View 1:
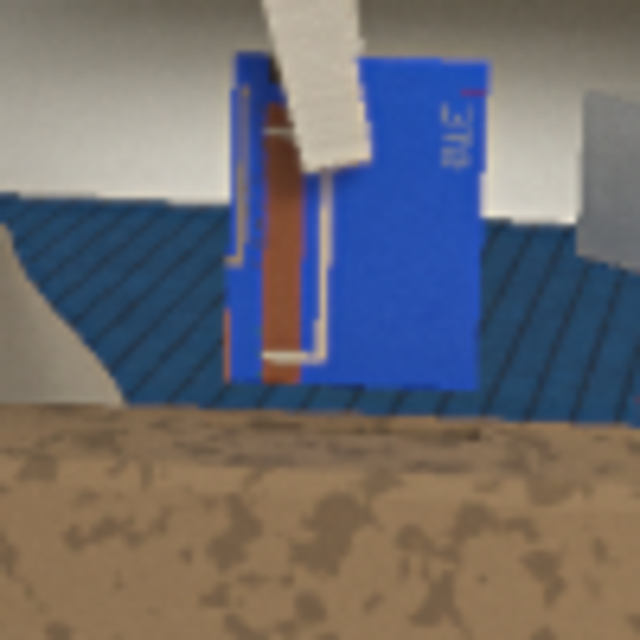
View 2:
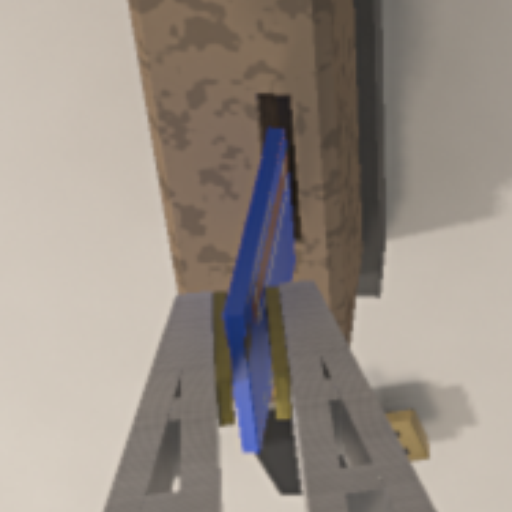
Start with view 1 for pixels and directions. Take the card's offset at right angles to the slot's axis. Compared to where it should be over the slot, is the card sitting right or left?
right
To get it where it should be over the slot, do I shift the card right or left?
left
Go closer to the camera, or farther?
Closer.
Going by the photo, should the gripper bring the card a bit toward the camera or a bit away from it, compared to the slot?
A bit toward the camera, 1 mm.
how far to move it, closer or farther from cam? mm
closer, 1 mm
